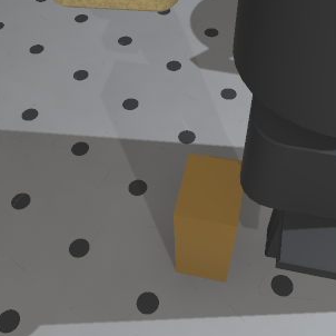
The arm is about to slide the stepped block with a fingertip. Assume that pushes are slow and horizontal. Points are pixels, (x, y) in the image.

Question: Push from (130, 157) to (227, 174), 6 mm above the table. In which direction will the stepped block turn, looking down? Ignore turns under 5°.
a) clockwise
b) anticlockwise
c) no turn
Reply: a

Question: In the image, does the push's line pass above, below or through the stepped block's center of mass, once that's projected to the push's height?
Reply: Above it

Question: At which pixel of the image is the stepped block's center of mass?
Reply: (210, 216)

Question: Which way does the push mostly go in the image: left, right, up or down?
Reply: right
